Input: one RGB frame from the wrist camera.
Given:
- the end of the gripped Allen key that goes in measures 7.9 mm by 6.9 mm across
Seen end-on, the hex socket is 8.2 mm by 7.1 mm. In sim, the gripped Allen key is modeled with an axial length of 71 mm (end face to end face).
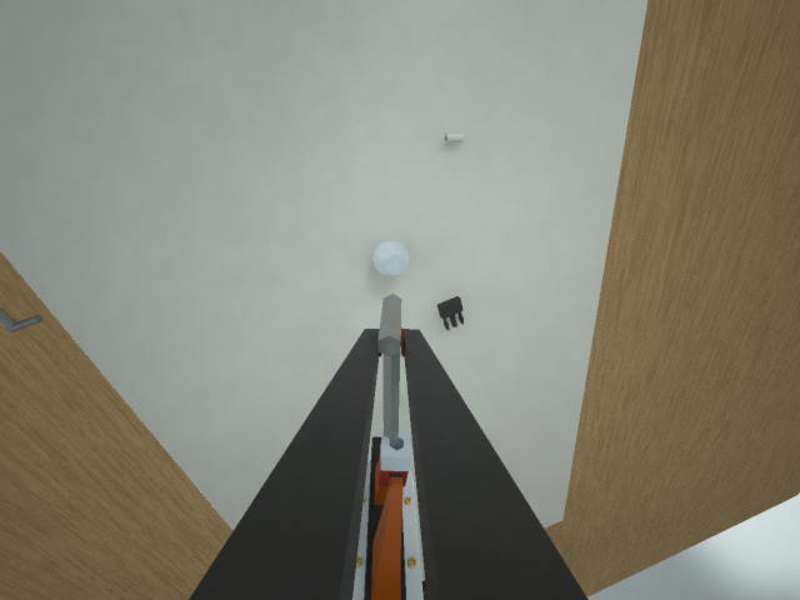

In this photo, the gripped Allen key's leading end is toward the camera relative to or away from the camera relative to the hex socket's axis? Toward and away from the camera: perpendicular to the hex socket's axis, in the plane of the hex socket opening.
toward

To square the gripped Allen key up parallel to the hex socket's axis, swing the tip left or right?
left

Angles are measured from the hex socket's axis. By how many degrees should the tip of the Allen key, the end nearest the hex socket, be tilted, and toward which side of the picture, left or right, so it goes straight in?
6° to the left

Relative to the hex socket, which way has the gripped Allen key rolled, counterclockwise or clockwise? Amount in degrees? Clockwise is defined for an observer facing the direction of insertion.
3° clockwise
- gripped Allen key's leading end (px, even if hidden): x=391, y=432
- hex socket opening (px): x=396, y=443
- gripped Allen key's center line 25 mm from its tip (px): x=391, y=393
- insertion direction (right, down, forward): [-0.12, 0.87, 0.47]
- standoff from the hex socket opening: 11.0 mm
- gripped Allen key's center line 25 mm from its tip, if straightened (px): x=397, y=393
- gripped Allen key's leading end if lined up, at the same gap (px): x=399, y=428
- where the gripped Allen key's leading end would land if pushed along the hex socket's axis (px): x=388, y=448
